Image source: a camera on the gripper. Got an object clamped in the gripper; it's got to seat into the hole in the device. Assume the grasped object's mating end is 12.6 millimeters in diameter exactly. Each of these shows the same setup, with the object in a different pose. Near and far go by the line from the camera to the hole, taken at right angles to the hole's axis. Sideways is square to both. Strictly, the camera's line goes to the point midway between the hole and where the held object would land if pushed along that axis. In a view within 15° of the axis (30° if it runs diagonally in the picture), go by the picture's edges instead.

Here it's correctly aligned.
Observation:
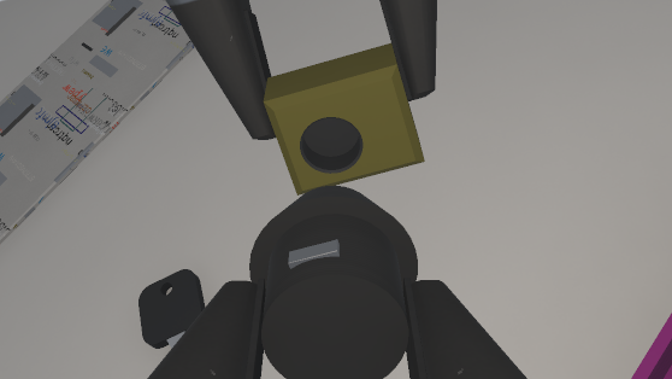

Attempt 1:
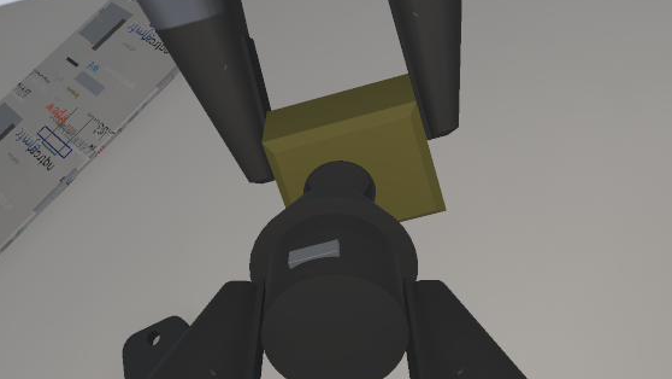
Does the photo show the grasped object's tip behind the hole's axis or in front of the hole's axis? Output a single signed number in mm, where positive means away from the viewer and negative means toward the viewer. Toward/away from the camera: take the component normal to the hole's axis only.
1

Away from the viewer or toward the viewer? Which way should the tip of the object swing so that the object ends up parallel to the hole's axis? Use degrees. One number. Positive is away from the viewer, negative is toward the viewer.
0
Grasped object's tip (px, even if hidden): (332, 206)
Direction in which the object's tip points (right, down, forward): [0.00, -0.35, 0.94]

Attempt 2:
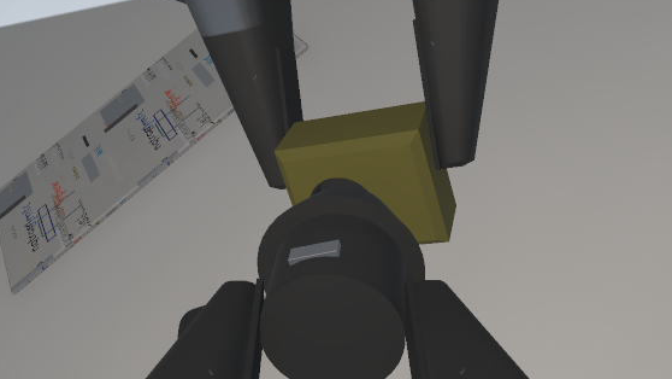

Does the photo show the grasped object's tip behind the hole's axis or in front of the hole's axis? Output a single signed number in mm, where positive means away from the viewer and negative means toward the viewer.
-5

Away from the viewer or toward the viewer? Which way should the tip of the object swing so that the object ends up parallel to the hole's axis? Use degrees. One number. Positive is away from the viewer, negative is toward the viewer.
-3
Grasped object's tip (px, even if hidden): (348, 206)
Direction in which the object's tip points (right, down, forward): [0.11, -0.35, 0.93]

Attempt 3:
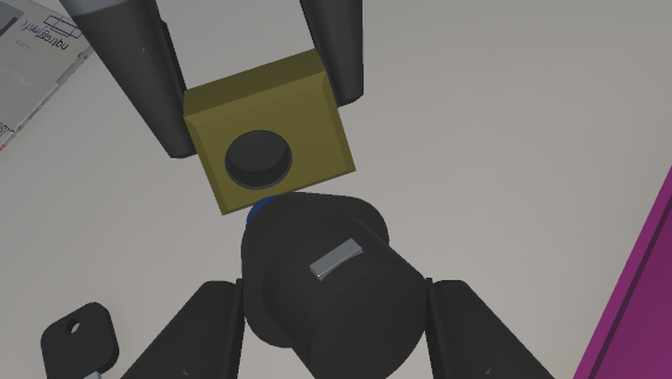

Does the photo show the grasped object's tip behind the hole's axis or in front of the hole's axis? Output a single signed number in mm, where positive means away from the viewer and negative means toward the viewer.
2

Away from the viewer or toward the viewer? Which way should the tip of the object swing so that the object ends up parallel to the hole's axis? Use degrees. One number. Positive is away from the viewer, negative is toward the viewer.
3
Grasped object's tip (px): (267, 217)
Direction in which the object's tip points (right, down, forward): [-0.52, -0.30, 0.80]

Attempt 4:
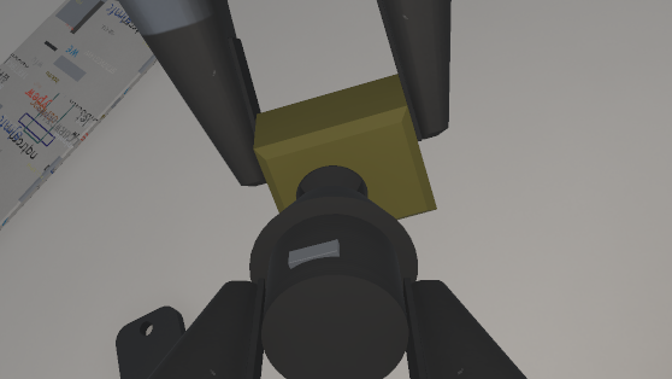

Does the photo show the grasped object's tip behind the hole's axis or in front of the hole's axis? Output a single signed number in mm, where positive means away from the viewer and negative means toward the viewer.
0

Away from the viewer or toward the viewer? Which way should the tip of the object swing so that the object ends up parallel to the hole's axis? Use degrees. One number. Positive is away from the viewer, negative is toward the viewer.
-4
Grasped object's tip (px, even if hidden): (332, 206)
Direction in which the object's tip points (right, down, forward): [0.00, -0.35, 0.94]

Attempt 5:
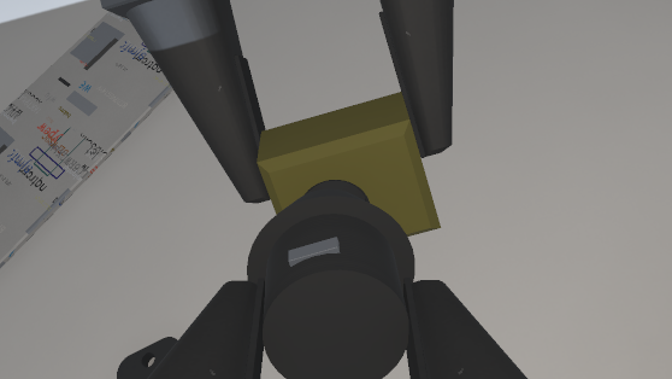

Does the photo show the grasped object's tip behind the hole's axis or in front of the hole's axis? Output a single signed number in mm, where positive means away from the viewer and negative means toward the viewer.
-1

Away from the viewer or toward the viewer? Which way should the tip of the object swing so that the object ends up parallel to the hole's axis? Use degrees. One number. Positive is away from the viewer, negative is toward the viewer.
-1
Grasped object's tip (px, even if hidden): (326, 211)
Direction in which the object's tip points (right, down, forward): [-0.04, -0.30, 0.95]

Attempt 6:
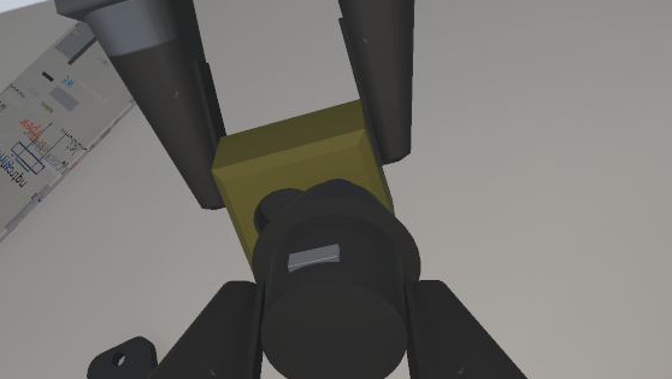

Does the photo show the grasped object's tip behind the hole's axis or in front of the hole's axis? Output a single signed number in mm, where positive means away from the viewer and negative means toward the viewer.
-6

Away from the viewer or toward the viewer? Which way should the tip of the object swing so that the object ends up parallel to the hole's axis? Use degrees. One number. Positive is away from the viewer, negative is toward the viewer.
4
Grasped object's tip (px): (338, 198)
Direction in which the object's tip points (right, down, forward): [0.04, -0.41, 0.91]

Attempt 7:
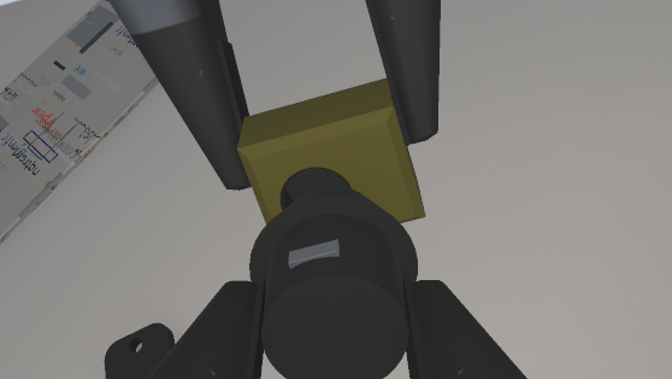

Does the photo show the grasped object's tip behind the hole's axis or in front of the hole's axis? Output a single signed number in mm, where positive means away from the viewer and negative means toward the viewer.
1

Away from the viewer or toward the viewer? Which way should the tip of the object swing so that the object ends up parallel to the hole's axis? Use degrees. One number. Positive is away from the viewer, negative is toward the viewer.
0
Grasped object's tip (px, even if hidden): (332, 206)
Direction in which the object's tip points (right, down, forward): [0.00, -0.35, 0.94]
